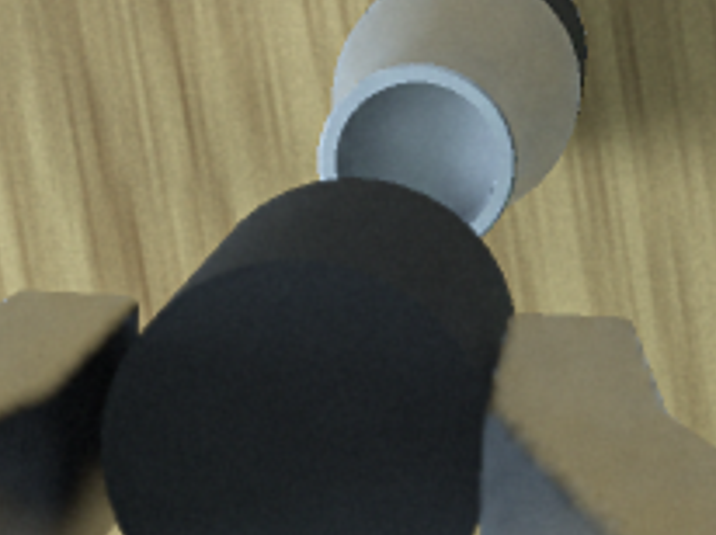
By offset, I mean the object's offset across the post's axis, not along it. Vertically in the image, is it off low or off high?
Low
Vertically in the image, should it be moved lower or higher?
Higher
